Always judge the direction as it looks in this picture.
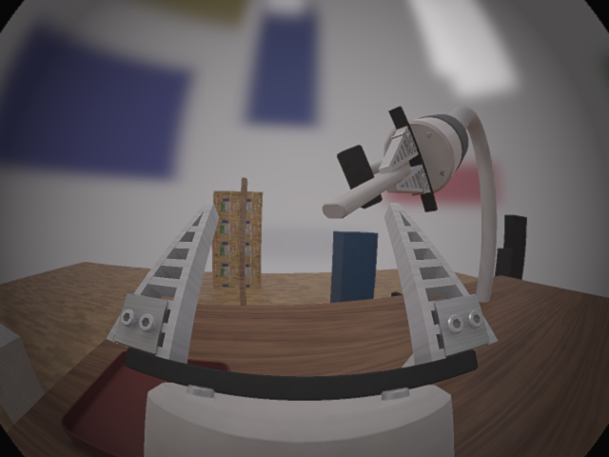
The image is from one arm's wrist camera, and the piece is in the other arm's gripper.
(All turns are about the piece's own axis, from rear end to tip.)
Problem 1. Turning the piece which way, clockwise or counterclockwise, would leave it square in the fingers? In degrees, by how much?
8° counterclockwise
